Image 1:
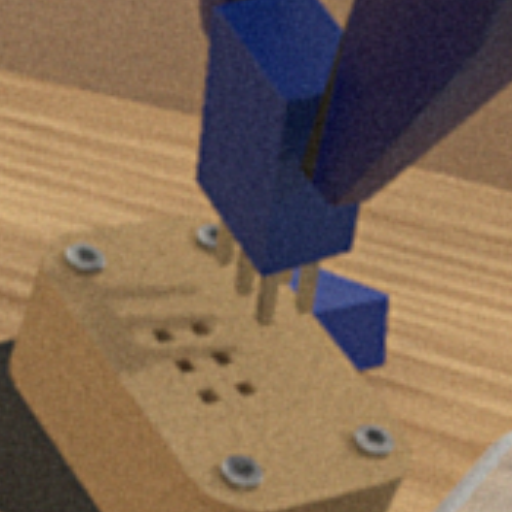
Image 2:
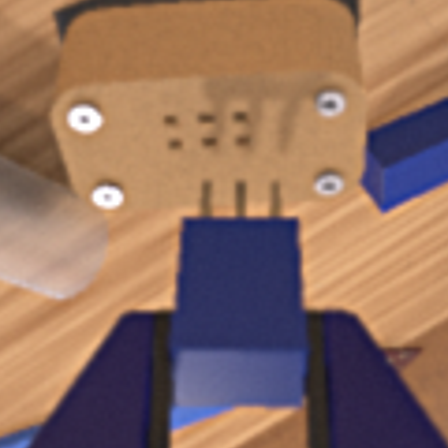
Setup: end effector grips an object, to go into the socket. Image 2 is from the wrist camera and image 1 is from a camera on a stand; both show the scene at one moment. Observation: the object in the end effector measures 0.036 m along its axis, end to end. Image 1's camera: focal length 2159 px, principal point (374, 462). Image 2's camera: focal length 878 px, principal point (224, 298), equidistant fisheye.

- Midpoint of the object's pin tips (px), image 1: (263, 285)
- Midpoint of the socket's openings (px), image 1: (204, 360)
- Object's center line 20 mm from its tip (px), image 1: (281, 156)
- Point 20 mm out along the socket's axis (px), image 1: (255, 225)
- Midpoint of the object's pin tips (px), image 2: (240, 198)
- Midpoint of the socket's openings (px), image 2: (207, 132)
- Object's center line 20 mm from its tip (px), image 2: (239, 290)
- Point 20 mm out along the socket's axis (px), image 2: (205, 241)
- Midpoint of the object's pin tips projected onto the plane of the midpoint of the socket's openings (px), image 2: (240, 168)
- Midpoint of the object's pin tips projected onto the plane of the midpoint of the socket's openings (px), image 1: (248, 323)

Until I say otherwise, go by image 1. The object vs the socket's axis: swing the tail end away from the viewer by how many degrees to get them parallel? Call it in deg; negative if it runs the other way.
10

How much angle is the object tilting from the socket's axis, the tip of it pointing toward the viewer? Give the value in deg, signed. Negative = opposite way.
-10

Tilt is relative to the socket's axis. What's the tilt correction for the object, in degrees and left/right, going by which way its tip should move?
9° left

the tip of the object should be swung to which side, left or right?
left

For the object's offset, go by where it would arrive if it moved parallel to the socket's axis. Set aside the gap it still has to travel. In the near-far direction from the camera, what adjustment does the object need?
Move it nearer the camera.

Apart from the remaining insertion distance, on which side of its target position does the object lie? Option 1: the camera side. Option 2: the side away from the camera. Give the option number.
2

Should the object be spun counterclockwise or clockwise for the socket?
Counterclockwise

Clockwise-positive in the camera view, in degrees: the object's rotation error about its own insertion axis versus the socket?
4°

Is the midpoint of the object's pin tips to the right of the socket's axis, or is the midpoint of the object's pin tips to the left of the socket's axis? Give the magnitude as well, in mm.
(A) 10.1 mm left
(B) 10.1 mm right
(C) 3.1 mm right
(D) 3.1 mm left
C

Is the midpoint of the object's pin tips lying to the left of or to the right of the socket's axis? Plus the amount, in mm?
3.1 mm right
